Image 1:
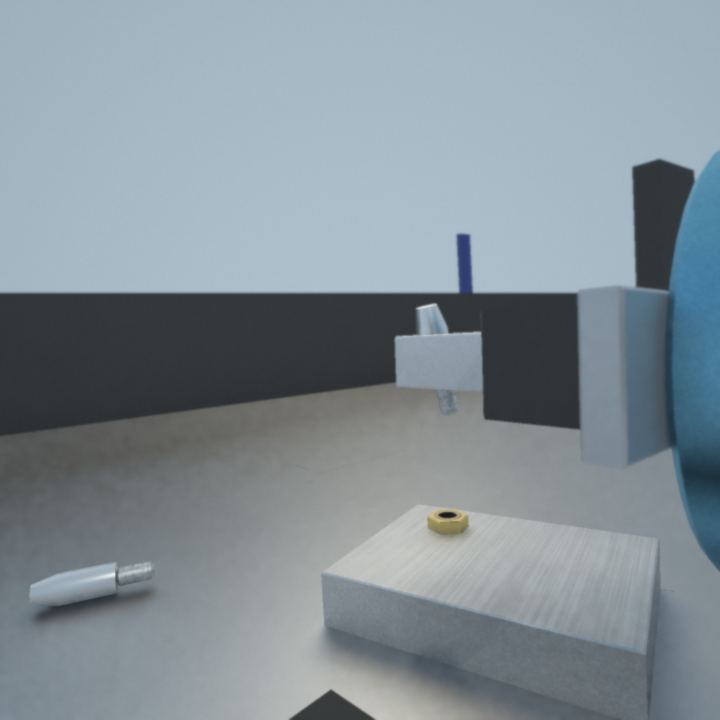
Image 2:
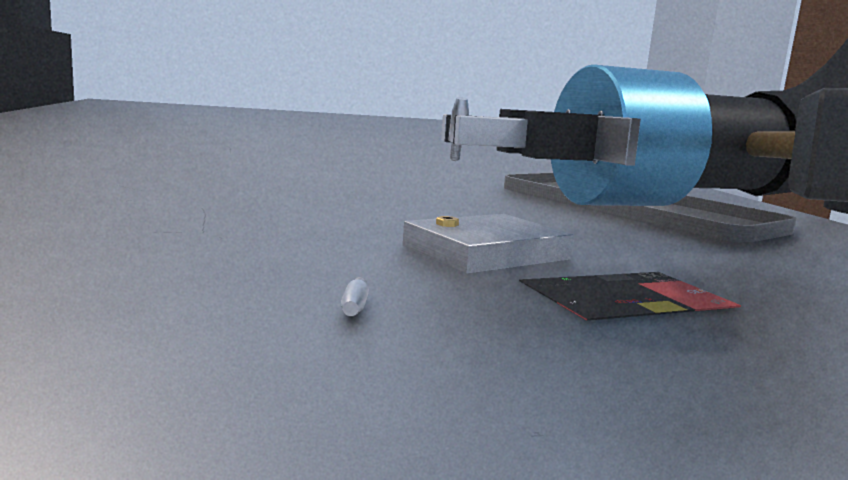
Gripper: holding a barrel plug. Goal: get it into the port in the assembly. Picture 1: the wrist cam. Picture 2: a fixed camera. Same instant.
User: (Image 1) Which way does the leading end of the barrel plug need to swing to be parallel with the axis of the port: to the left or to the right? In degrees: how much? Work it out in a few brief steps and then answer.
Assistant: Leading end at (450, 413)
30 mm back along its center line: (429, 318)
If it were straight, that would be at (445, 315)
The difference has a component of 16.0 px to the left
At about 3.36 px/mm, that's 16.0 / 3.36 = 4.8 mm
Its rear end leans asin(4.8 / 30) = 9° that way, so its leading end points to the right
Answer: Left, 9°
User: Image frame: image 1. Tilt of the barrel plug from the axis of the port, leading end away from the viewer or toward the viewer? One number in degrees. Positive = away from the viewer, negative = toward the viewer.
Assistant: 7
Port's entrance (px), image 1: (447, 515)
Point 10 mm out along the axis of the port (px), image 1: (445, 483)
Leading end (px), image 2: (454, 160)
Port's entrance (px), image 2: (447, 218)
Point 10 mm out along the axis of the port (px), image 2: (449, 200)
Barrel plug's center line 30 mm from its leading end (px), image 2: (461, 105)
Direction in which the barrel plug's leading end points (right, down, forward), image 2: [-0.09, 0.90, 0.43]
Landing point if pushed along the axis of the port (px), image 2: (449, 217)
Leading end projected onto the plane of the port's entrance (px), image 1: (455, 515)
